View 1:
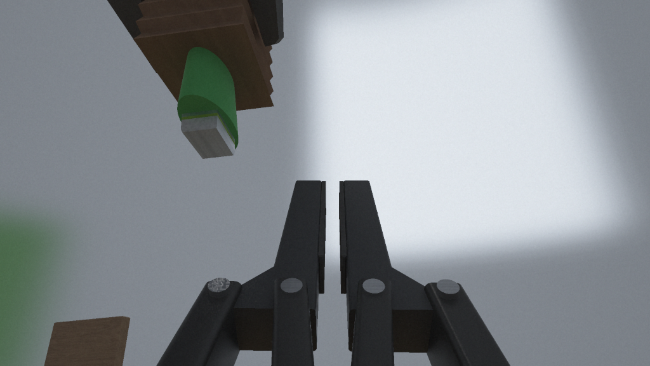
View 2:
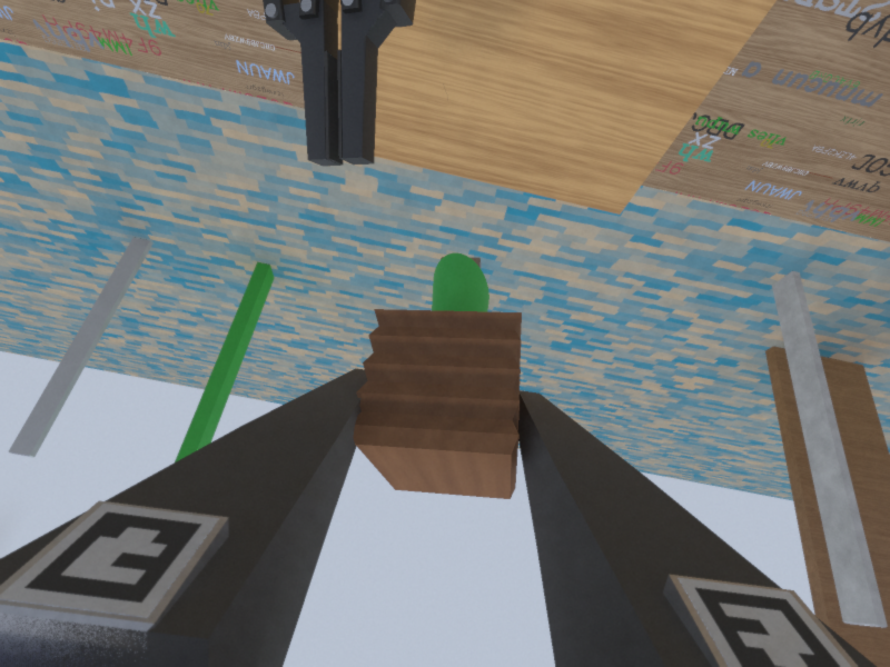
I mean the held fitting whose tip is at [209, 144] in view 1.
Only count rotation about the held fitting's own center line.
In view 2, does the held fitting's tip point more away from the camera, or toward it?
Away
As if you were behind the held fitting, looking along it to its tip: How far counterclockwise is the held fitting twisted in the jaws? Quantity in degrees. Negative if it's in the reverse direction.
+11
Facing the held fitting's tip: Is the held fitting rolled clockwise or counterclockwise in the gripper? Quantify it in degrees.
11 degrees clockwise
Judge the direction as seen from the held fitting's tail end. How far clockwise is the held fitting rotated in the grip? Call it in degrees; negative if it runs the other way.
-11
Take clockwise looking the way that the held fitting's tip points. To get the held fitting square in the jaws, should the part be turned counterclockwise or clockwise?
Clockwise
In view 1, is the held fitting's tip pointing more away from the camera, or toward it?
Toward
